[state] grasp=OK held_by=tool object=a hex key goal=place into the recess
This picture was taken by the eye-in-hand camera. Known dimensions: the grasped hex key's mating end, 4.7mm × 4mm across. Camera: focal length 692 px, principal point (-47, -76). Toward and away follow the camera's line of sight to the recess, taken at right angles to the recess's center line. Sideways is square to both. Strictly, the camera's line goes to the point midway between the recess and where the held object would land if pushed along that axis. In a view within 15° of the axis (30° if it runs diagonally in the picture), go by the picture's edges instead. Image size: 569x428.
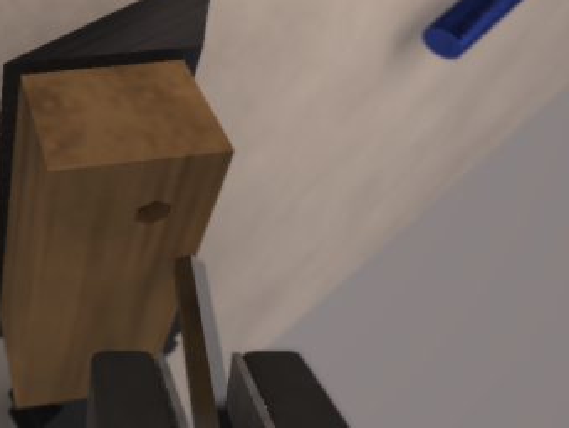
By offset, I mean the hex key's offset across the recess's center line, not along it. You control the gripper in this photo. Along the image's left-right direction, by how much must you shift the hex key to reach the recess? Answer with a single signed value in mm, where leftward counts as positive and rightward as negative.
+2 mm

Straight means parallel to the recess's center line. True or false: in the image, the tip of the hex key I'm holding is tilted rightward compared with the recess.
True

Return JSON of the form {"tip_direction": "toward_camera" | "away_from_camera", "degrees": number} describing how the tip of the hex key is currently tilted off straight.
{"tip_direction": "away_from_camera", "degrees": 20}

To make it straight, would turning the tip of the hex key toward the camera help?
Yes

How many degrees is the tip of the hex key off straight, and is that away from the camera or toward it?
20°, away from the camera

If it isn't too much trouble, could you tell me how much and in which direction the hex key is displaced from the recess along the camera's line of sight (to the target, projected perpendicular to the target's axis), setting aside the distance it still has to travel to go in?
11 mm away from the camera
